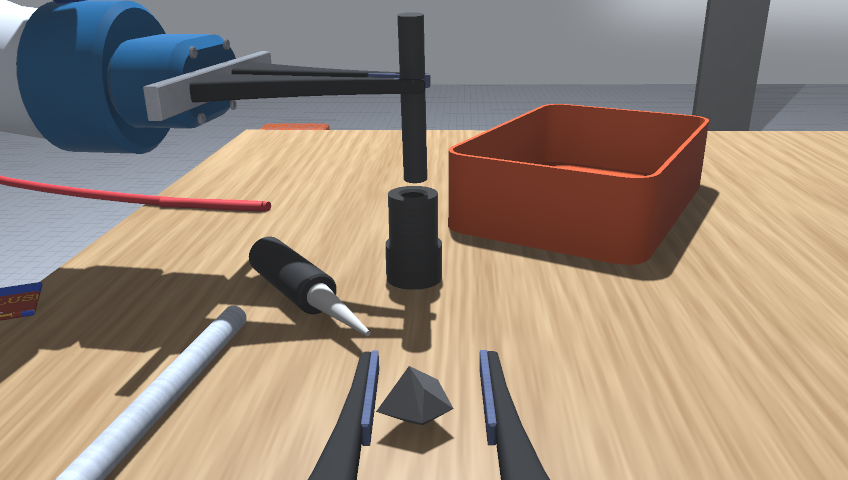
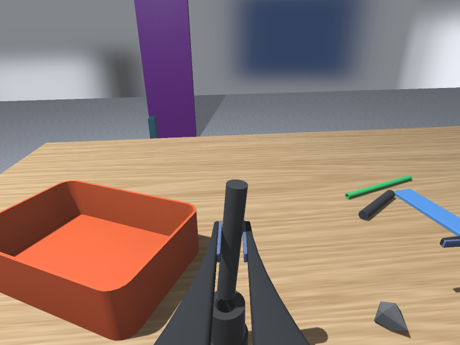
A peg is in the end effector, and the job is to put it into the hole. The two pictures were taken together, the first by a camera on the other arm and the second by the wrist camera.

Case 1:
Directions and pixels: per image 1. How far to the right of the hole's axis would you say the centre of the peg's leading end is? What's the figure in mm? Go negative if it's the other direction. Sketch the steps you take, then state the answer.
Lower end at (415, 178), hole at (412, 193)
Gap along the axis ≈ 7.2 mm
Pushed straight in, it lands at (415, 193)
Its miss has a component of 2.9 px right
Scale that way ≈ 2.11 px/mm
Offset = 2.9 / 2.11 = 1.4 mm
Answer: 1.4
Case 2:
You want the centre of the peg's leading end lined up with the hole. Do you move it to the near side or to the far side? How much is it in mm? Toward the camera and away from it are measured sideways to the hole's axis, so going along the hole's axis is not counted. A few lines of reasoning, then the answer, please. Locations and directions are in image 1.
Image 1: lower end at (415, 178), hole at (412, 193)
Image 2: lower end at (226, 292), hole at (226, 303)
Let g be the gap along the axis, d the offset away from image 1's camera, and s the offset to the right in image 1
s ≈ 1.4 mm
In image 1 it looks 6.7 mm out along the axis: 0.95 g + 0.3 d = 6.7
In image 2 it looks 0.2 mm across the axis (right is positive): -0.99 d - 0.13 s = 0.2
Solving: g = 7.2 mm, d = -0.4 mm
Answer: 0.4 mm to the far side
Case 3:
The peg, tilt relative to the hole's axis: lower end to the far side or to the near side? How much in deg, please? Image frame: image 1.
5° to the far side
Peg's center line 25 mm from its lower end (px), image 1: (414, 127)
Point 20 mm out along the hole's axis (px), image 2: (225, 278)
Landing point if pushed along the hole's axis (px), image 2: (226, 301)
